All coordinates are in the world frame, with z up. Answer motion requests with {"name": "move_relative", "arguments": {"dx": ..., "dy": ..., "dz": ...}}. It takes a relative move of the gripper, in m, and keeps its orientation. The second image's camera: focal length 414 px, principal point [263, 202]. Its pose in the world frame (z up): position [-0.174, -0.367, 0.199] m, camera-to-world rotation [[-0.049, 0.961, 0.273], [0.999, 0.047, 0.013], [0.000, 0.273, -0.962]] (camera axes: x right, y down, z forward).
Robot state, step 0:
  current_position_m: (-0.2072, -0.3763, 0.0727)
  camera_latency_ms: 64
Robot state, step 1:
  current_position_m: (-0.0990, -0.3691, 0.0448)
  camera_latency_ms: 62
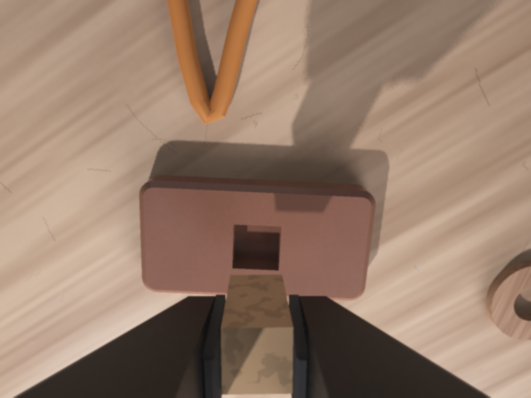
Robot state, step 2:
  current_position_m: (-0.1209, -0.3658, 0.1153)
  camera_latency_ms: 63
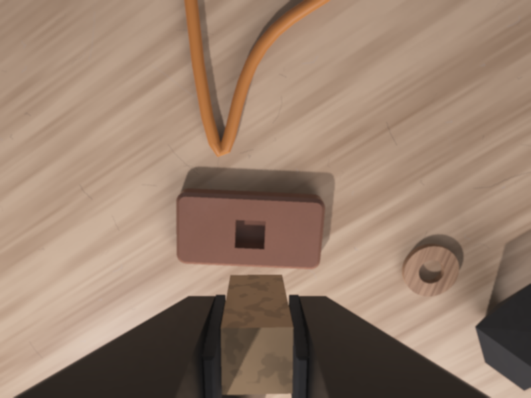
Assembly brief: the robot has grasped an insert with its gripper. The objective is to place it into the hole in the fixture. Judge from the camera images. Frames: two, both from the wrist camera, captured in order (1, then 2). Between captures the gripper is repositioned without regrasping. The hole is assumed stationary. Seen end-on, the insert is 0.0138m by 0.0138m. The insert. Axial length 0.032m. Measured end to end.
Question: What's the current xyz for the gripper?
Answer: (-0.1209, -0.3658, 0.1153)

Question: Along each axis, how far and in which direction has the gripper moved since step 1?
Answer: (-0.0219, 0.0033, 0.0705)

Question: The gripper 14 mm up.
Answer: {"name": "move_relative", "arguments": {"dx": 0.0000, "dy": 0.0000, "dz": 0.0140}}
